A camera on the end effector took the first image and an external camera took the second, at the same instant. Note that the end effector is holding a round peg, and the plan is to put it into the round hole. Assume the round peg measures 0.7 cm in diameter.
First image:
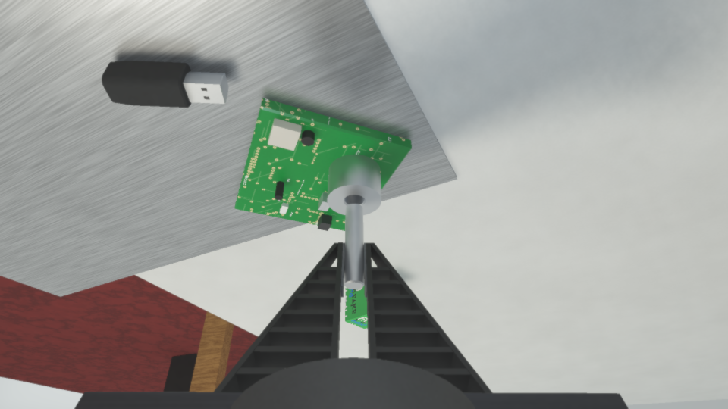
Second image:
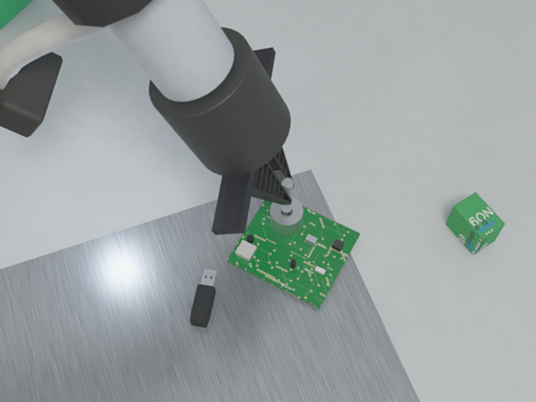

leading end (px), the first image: (354, 207)
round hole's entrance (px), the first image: (354, 201)
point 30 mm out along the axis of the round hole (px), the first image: (353, 269)
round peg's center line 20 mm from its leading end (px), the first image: (354, 252)
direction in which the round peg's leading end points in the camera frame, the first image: [0.00, -0.81, 0.58]
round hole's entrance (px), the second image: (286, 210)
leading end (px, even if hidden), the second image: (286, 208)
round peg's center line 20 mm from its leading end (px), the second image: (287, 192)
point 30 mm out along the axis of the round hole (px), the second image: (287, 187)
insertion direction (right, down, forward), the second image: [0.00, 0.48, 0.88]
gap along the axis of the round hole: 3 mm
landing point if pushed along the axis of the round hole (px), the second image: (286, 210)
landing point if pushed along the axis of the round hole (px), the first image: (354, 201)
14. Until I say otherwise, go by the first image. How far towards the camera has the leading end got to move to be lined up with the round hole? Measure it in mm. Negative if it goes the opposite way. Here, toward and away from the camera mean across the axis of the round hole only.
0
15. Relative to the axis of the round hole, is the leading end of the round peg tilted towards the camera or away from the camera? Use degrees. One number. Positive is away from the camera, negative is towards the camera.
0
